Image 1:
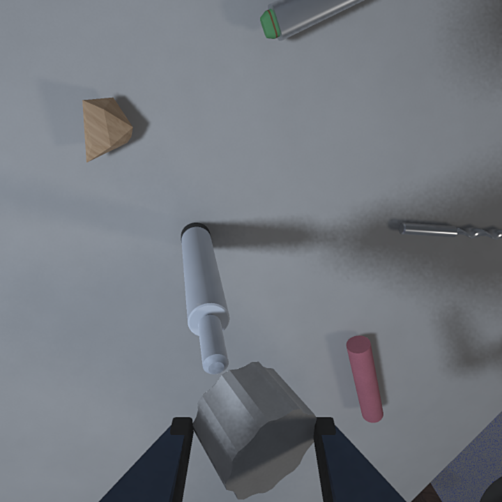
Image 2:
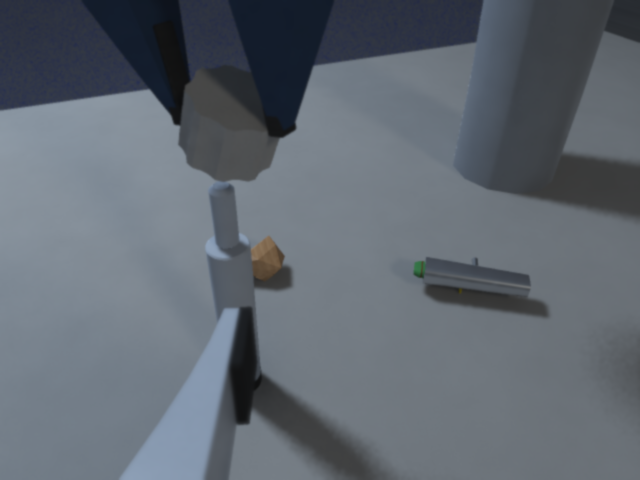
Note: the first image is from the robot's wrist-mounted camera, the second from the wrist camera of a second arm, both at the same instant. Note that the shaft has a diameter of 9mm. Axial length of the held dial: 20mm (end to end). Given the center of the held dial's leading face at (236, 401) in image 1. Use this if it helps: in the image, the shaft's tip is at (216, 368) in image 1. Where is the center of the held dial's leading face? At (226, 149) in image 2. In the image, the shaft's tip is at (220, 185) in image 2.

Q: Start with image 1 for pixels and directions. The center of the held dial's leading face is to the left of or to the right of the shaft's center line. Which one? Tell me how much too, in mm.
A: Right, 4.5 mm

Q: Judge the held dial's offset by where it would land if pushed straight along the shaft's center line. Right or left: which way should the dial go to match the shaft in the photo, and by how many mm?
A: Left, 4.5 mm

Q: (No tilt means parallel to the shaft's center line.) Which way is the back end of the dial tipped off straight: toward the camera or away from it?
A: The back end is tipped away from the camera.

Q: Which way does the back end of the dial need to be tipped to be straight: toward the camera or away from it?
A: The back end needs to be tipped toward the camera.

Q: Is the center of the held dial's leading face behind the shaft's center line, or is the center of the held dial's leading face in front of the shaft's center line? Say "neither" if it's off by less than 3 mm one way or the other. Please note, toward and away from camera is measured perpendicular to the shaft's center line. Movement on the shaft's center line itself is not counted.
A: neither

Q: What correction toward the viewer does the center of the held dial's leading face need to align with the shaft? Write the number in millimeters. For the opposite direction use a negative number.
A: 0.5

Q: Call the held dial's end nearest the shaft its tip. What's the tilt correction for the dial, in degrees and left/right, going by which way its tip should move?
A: 20° right
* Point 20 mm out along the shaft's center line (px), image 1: (223, 416)
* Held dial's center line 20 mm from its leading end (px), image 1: (273, 453)
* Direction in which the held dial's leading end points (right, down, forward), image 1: [-0.54, -0.39, 0.74]
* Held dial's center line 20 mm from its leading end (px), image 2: (238, 98)
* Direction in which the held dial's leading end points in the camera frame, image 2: [-0.31, 0.60, 0.74]
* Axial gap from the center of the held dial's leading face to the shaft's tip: 15.4 mm
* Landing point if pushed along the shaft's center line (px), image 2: (230, 189)
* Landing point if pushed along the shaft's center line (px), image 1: (229, 366)
